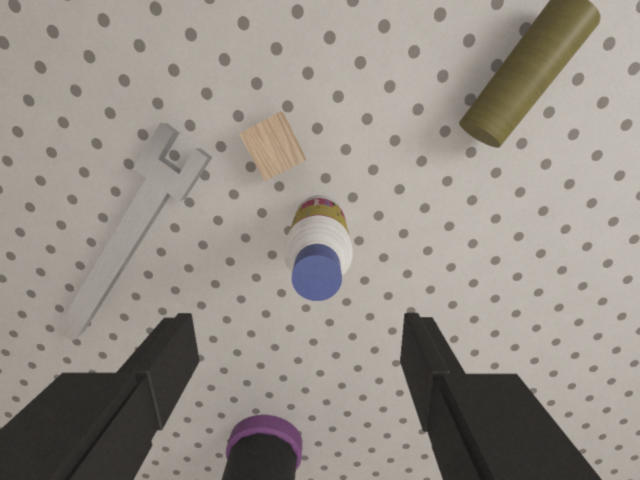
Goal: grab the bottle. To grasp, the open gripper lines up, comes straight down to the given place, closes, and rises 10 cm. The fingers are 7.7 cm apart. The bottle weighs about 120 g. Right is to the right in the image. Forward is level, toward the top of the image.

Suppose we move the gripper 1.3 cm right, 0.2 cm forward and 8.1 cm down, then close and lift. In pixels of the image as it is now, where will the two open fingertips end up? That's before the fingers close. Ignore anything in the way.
[266, 253] and [391, 253]

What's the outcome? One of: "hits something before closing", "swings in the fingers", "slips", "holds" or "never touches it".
holds

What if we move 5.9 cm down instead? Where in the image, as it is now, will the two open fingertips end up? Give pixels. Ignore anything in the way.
[238, 271] and [376, 271]

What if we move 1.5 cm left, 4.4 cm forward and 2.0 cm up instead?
[93, 244] and [378, 243]
